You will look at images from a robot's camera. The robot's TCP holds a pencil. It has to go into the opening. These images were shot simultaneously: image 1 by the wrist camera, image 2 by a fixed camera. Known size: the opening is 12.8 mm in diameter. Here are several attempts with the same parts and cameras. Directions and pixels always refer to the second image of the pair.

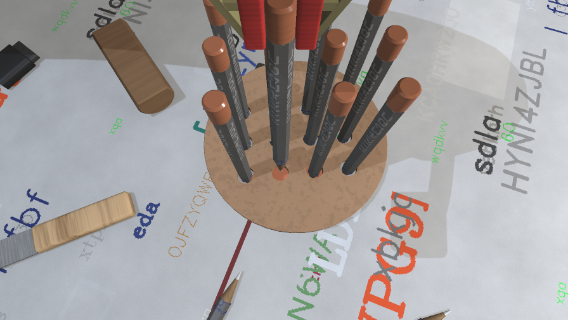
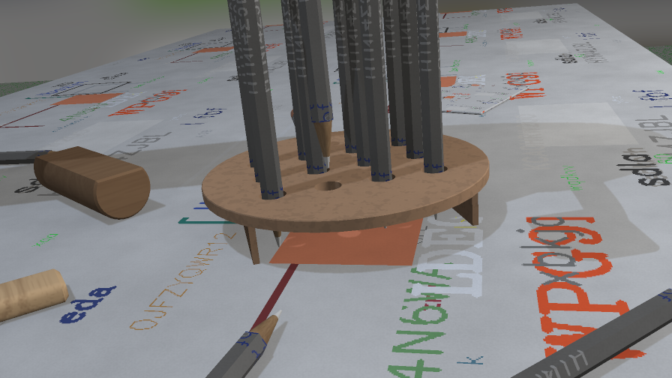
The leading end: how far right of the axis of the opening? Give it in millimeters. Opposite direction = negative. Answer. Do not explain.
0.7
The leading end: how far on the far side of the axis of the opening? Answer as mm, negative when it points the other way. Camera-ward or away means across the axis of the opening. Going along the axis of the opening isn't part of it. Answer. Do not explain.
-1.7
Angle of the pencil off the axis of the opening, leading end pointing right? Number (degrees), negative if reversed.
1

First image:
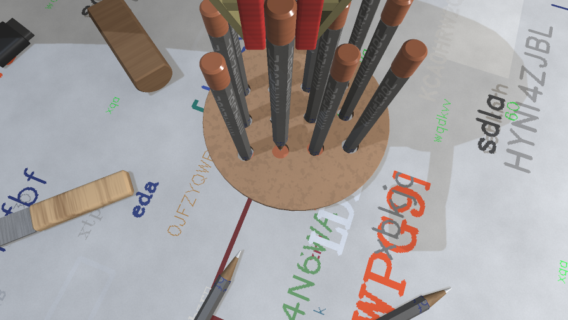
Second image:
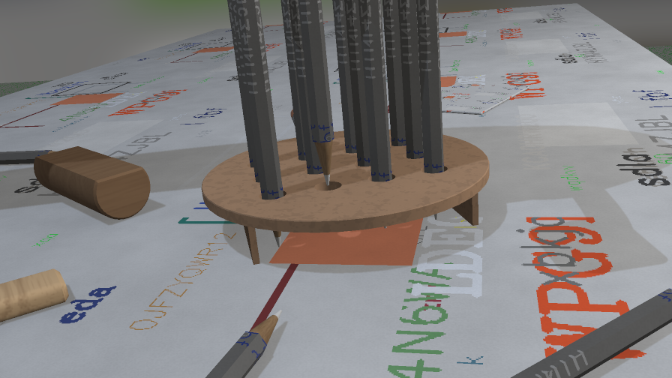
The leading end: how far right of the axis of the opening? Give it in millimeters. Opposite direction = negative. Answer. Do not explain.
0.0
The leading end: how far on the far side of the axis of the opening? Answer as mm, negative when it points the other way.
0.0
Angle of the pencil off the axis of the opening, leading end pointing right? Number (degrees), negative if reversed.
0

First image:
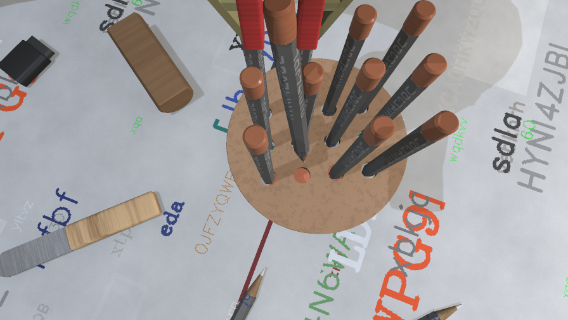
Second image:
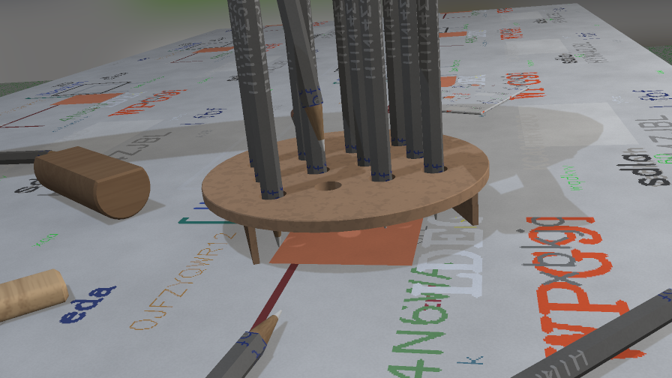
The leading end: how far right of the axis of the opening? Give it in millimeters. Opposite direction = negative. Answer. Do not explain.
-0.3
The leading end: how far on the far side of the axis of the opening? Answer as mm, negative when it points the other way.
7.4
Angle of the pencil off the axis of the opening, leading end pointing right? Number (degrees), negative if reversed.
8

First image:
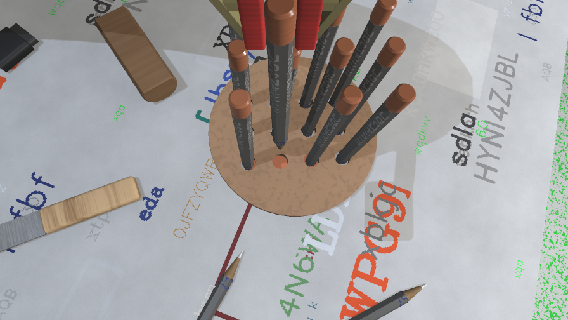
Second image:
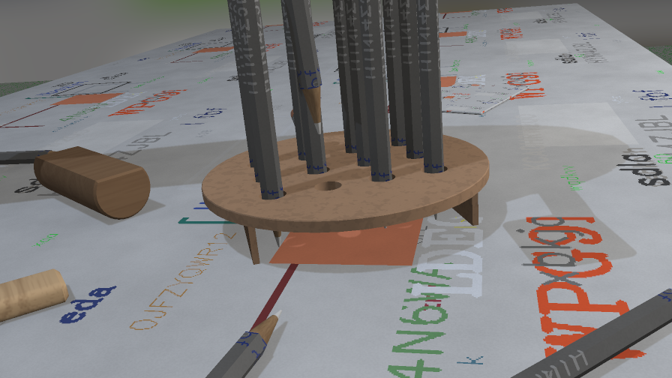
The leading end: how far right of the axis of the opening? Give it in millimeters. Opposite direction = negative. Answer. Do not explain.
-1.6
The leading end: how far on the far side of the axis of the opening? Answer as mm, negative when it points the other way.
1.6
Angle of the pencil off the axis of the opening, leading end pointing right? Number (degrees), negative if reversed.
4
